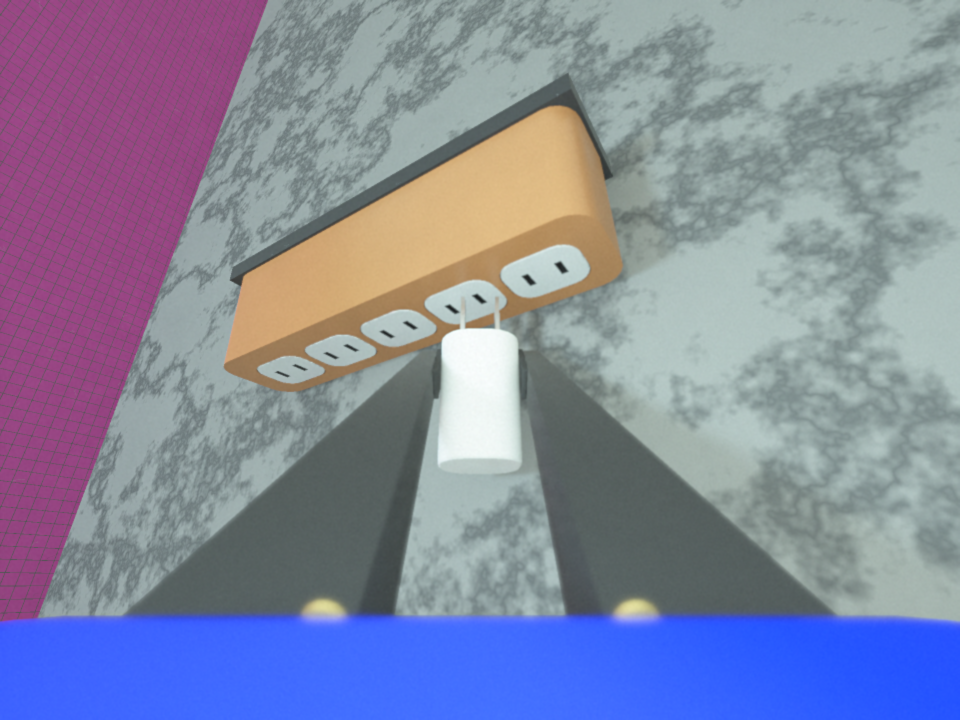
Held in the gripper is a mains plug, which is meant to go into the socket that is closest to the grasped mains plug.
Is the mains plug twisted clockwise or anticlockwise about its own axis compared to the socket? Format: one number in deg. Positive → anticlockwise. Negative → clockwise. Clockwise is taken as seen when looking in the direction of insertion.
-32
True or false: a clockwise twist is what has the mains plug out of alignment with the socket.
True
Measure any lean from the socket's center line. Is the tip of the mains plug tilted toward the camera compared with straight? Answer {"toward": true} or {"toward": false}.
{"toward": true}
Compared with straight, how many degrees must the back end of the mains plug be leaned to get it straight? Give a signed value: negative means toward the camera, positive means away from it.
-2°
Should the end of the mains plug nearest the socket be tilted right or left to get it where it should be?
left
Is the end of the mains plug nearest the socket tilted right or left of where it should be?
right
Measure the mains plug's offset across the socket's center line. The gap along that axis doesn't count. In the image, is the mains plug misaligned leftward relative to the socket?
No
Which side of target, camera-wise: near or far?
Near.
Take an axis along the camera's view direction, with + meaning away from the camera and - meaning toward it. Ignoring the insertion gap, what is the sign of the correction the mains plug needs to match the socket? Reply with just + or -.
+
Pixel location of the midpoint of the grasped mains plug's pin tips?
[479, 300]
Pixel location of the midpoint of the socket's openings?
[465, 304]
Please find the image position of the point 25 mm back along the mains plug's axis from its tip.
[479, 359]
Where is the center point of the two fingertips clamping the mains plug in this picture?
[479, 362]
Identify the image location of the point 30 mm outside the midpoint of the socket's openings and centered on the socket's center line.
[467, 373]
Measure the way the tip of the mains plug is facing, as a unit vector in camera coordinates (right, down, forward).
[0.00, -0.91, 0.42]
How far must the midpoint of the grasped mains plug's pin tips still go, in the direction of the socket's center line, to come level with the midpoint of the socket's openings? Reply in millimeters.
1.5 mm
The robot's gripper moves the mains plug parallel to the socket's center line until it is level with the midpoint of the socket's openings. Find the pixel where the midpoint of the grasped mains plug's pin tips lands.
[479, 297]
